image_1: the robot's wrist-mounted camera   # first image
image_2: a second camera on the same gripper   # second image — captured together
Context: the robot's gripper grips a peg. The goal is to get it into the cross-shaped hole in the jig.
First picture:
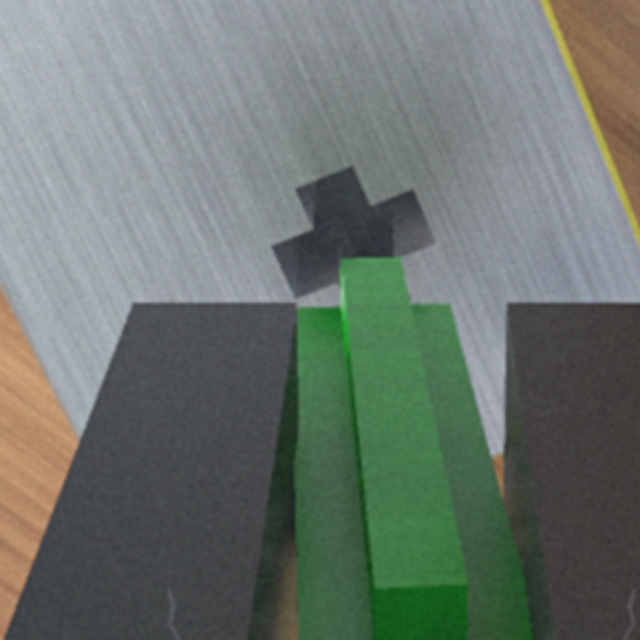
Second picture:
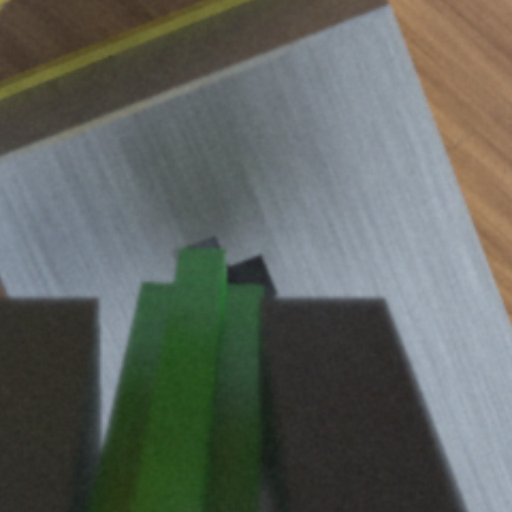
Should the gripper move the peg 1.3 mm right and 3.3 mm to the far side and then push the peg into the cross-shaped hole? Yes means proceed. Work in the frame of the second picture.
No. Swing the peg's rear end 3° right, pivoting on its tip. Twist it 22° counterclockwise, as seen from its rear end. Then make that move, and push it straight in.
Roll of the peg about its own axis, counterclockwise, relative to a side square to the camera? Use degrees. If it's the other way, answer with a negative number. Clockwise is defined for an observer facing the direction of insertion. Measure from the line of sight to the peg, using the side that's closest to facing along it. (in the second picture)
6
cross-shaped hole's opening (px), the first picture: x=353, y=244
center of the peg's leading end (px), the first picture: x=371, y=333
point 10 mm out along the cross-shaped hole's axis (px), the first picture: x=353, y=294
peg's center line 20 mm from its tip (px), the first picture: x=388, y=460
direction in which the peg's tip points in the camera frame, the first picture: [-0.07, -0.20, 0.98]
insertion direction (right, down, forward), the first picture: [-0.03, -0.23, 0.97]
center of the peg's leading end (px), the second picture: x=202, y=304
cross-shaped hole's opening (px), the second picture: x=215, y=294
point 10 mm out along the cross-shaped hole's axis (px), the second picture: x=215, y=338
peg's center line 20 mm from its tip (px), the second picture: x=188, y=413
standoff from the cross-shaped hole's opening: 9.6 mm
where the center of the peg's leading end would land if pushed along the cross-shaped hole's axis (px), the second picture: x=203, y=265
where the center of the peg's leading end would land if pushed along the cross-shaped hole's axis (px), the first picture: x=370, y=283
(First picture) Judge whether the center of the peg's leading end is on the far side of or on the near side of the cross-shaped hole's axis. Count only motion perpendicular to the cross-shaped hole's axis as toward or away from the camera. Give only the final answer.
far side
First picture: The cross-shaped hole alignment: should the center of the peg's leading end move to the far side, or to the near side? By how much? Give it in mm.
3.4 mm to the near side
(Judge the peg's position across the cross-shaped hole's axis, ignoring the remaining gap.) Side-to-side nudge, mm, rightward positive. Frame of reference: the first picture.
-1.3 mm
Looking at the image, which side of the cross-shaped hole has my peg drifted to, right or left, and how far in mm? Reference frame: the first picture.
Right, 1.3 mm
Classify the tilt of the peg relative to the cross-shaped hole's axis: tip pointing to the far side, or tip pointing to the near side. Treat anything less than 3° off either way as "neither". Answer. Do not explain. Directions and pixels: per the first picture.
neither
